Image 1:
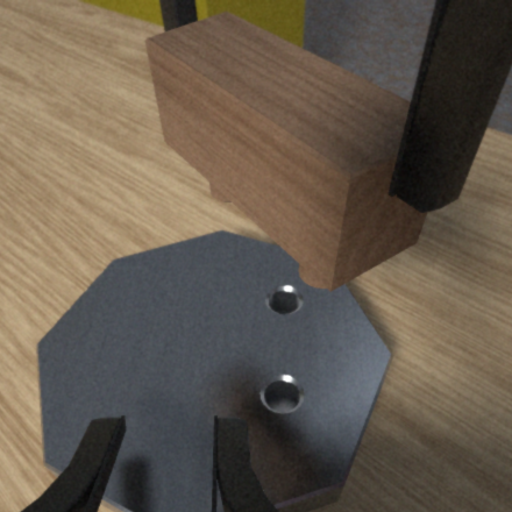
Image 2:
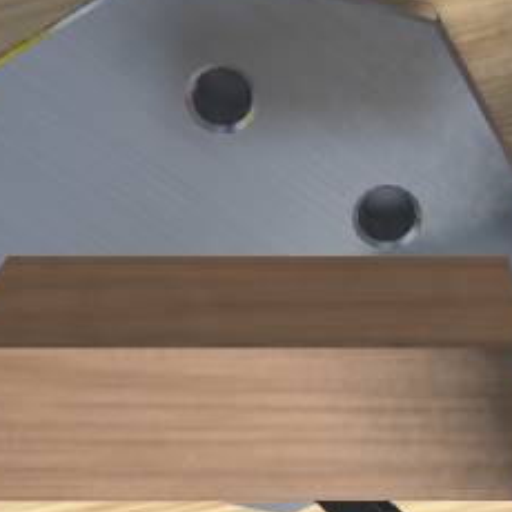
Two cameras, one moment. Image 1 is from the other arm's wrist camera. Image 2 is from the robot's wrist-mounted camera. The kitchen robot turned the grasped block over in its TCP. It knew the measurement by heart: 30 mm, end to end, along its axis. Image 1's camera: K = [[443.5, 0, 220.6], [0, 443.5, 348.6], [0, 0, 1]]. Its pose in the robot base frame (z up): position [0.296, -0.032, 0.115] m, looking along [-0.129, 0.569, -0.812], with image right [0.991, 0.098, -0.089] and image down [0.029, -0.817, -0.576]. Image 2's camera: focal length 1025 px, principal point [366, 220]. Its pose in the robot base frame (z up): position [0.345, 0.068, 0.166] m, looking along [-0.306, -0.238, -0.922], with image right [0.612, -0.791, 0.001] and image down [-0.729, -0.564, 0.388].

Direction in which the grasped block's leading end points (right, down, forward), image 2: [0.00, -0.38, 0.92]
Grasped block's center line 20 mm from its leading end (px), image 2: [252, 372]

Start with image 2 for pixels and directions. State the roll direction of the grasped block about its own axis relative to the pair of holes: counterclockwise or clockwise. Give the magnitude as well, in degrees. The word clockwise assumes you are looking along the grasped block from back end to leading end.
38° counterclockwise
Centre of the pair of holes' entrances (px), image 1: [283, 343]
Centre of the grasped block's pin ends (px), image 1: [271, 228]

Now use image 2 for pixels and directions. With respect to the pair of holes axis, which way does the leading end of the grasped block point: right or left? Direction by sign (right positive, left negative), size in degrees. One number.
0

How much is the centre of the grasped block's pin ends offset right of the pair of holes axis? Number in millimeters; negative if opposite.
-1.9

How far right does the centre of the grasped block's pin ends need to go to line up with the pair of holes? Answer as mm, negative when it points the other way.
1.9
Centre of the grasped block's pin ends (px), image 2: [269, 287]
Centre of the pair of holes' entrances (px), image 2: [306, 159]
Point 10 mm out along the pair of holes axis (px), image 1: [284, 321]
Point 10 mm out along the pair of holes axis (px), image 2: [302, 182]
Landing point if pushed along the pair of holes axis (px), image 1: [271, 341]

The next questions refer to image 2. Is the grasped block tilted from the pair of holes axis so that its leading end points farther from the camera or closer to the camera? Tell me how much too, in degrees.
0°

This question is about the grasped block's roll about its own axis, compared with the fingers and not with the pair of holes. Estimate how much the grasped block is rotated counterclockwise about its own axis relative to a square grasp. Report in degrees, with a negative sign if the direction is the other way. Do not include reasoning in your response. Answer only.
0

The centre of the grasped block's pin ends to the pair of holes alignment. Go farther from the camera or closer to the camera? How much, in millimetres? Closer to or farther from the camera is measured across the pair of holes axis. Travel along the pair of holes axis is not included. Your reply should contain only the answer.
2.8 mm closer
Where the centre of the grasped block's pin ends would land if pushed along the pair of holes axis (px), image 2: [291, 174]
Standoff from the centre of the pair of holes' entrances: 40.1 mm
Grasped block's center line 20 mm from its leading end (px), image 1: [272, 136]
